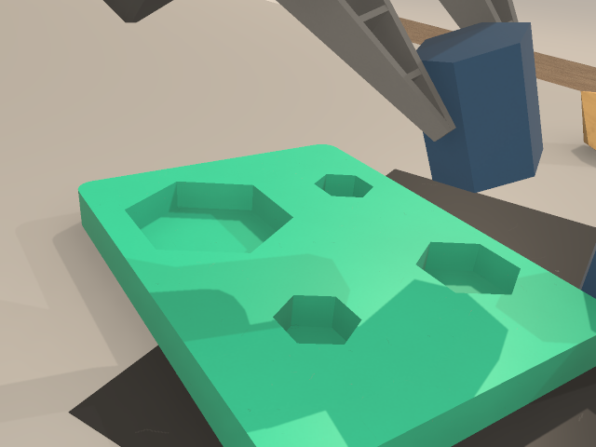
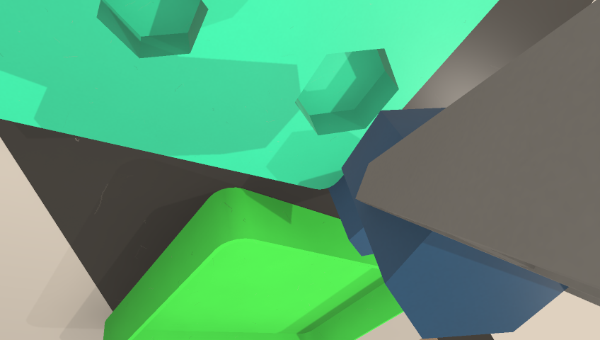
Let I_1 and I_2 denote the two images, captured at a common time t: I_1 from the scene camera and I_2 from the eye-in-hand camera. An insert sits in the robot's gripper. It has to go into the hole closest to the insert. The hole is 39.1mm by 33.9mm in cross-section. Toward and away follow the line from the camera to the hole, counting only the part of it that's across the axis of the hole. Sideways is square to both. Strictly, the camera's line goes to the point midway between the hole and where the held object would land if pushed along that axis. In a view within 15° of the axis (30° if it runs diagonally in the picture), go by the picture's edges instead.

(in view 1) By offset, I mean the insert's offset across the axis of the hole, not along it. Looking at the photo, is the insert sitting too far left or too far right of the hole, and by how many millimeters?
Too far left, 2.1 mm

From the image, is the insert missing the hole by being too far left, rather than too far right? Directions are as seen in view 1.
Yes

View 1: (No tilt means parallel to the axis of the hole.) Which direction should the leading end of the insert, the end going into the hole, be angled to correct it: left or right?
left

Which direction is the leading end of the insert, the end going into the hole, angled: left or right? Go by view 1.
right

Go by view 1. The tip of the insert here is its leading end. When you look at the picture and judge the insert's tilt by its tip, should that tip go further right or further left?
The tip should go further left.

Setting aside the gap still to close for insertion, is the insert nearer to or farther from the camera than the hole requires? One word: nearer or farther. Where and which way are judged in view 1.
farther

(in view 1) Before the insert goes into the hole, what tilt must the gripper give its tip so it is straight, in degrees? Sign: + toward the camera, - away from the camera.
+8°

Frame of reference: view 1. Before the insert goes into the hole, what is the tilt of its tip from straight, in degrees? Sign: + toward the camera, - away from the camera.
-8°
